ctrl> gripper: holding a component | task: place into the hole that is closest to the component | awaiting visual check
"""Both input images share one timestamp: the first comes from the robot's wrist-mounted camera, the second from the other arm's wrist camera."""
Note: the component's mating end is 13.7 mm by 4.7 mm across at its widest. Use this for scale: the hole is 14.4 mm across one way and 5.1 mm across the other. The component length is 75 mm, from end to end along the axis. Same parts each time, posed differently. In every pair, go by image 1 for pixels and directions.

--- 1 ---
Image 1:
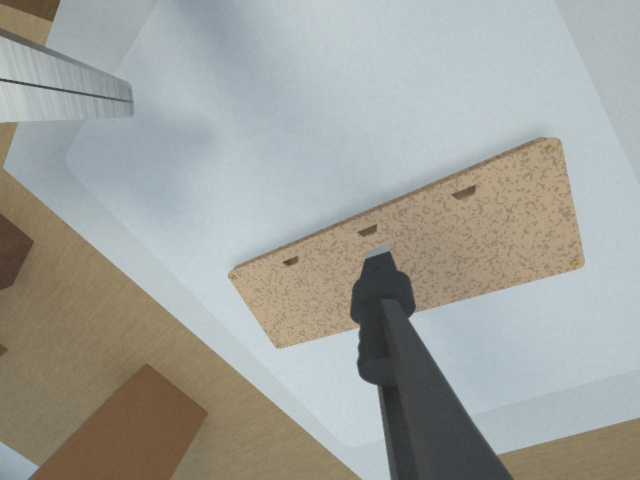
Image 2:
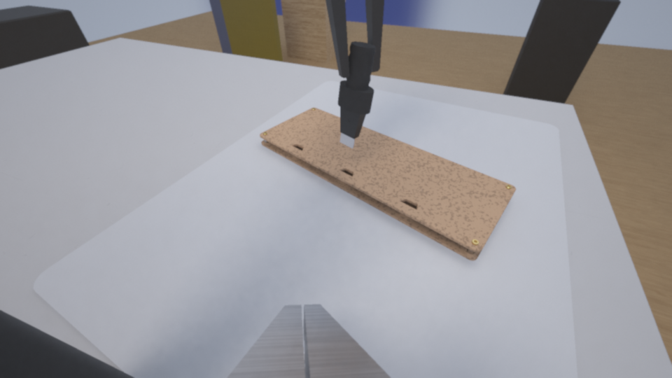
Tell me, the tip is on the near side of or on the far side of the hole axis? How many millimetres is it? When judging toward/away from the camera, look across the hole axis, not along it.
Far side, 3 mm
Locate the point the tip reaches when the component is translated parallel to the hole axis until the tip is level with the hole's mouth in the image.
(377,236)

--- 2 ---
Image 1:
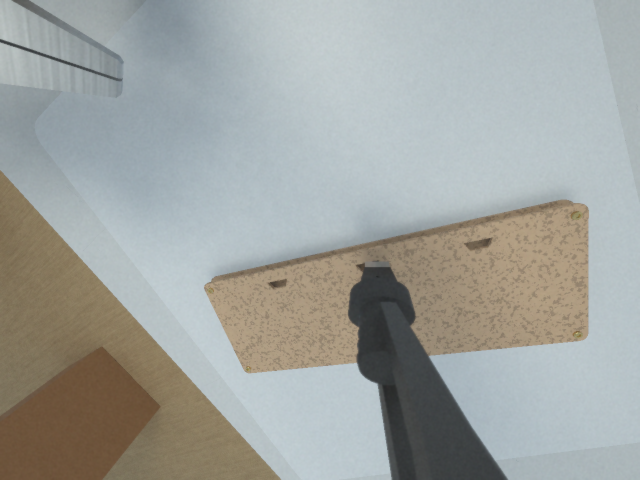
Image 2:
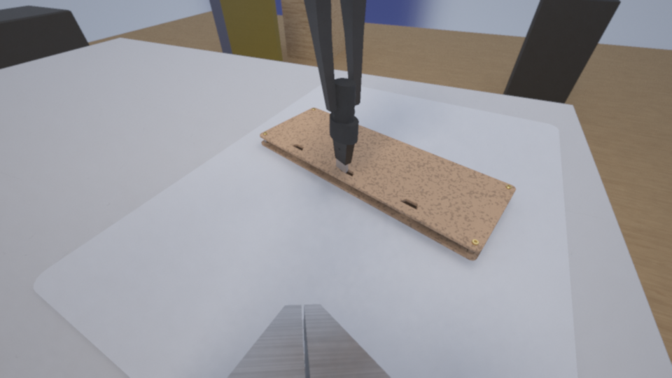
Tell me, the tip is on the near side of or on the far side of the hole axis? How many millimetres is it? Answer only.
Near side, 1 mm
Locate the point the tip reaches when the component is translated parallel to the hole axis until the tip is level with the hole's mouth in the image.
(376,264)
